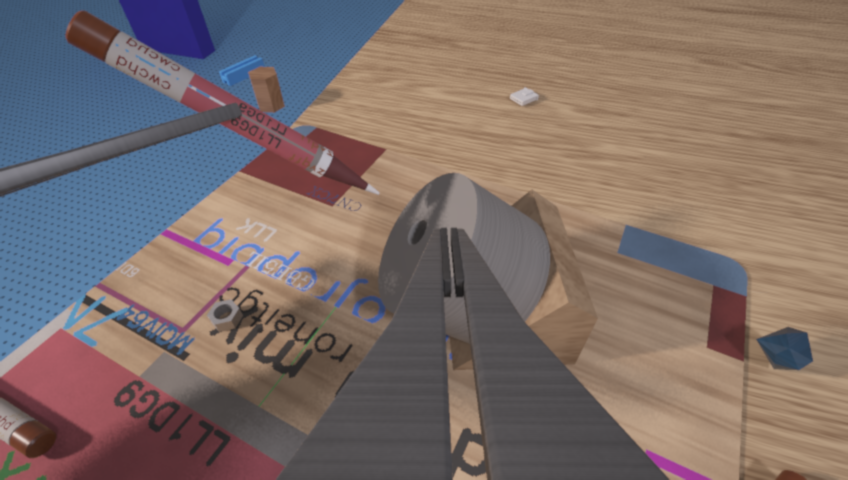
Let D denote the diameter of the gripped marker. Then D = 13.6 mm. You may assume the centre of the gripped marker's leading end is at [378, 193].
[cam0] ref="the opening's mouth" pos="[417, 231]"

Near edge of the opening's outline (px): [422, 234]
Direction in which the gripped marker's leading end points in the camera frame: [0.78, 0.41, 0.47]
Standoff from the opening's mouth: 28.6 mm
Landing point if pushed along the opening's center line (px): [422, 217]
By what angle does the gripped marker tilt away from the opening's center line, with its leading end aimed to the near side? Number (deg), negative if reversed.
2
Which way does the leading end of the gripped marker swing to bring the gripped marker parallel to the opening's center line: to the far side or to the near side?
Far side
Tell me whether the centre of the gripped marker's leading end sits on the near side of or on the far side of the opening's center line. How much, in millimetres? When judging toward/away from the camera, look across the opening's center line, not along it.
2.4 mm to the far side
